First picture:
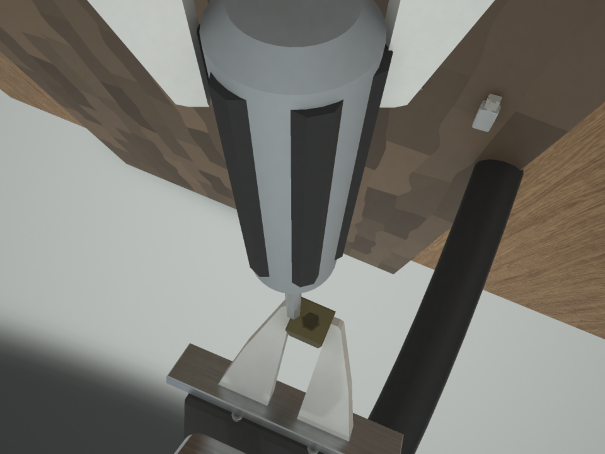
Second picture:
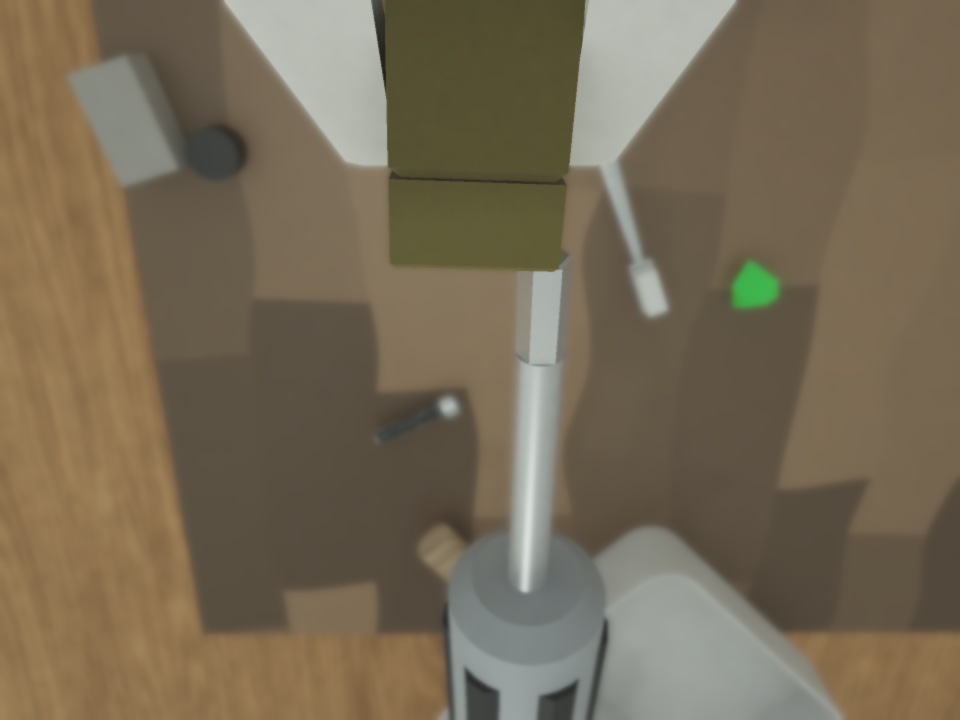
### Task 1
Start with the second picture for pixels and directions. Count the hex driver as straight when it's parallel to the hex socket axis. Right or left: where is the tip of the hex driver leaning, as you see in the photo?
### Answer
left
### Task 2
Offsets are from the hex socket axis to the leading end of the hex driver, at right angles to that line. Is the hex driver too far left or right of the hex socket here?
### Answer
right
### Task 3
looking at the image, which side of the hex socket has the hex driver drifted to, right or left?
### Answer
right
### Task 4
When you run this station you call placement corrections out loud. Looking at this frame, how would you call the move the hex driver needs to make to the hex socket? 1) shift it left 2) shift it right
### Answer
1
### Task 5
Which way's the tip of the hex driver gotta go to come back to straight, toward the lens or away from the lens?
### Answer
Away
